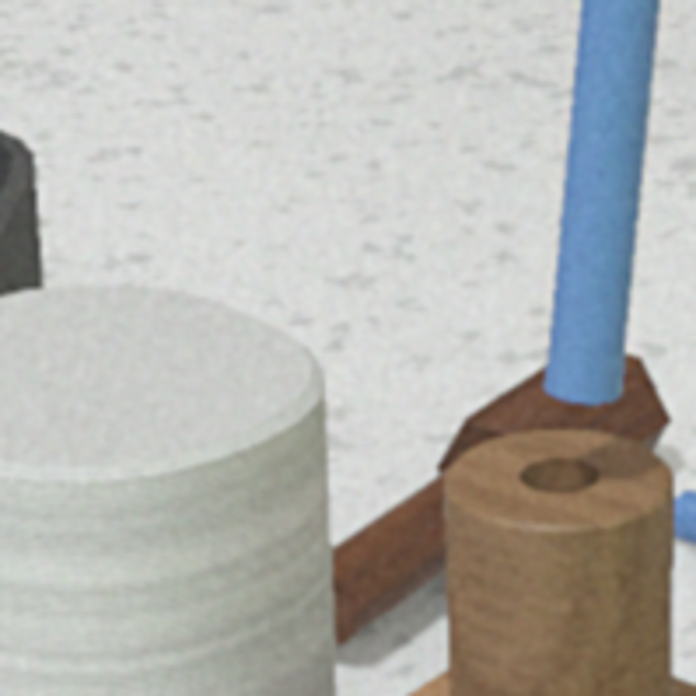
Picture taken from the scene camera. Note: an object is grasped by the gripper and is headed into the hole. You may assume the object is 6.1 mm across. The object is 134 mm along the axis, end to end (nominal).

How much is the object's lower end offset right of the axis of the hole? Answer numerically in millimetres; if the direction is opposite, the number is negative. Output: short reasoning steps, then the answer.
Tip at x=582, y=390, hole at x=559, y=475
Gap along the axis ≈ 7.7 mm
Pushed straight in, it lands at x=583, y=478
Its miss has a component of 23.5 px right
Scale that way ≈ 12.57 px/mm
Offset = 23.5 / 12.57 = 1.9 mm
Answer: 1.9

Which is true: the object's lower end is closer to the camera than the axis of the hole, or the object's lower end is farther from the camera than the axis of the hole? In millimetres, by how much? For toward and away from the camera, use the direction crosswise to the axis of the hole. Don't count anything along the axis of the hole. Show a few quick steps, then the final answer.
Tip at x=582, y=390, hole at x=559, y=475
Gap along the axis ≈ 7.7 mm
Pushed straight in, it lands at x=583, y=478
Its miss has a component of 2.7 px closer to the camera
Scale that way ≈ 5.45 px/mm
Offset = 2.7 / 5.45 = 0.5 mm
Answer: 0.5 mm closer

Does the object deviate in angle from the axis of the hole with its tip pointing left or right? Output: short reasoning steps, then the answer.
Tip at x=582, y=390
20 mm back along its center line: x=606, y=144
If it were straight, that would be at x=582, y=151
The difference has a component of 25.0 px right
At about 13.09 px/mm, that's 25.0 / 13.09 = 1.9 mm
Its upper end leans asin(1.9 / 20) = 5° that way, so its tip points left
Answer: left

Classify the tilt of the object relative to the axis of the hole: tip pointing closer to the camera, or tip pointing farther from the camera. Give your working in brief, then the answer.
If it were straight, the object would be seen about 66° from end-on
It's seen about 71° from end-on
Its upper end leans 71 - 66 = 5° farther from the camera, so its tip points closer to the camera
Answer: closer

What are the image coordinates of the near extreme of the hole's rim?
x=559, y=493

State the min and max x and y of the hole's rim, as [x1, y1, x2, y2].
[518, 458, 600, 493]

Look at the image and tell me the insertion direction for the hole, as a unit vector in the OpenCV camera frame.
[0.01, 0.90, 0.43]

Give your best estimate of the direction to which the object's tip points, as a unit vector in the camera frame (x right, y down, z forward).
[-0.09, 0.94, 0.34]

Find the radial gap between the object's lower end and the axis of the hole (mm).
1.9
